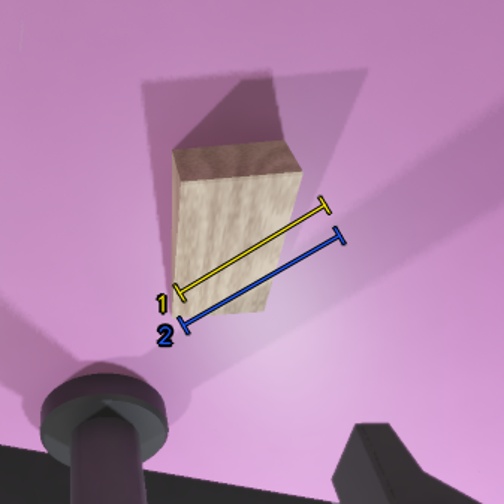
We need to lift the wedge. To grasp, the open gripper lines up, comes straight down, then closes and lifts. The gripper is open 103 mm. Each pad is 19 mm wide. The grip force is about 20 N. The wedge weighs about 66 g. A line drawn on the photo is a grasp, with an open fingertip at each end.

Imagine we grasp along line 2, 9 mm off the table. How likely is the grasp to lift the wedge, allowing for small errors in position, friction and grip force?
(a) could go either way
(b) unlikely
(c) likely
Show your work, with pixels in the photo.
Open fingertips: (183, 325) and (339, 235)
Way in: clear.
The fingers overlap it by 5 mm from their tips.
They meet a corner or a slope.
That's too steep for friction to hold.
Answer: b
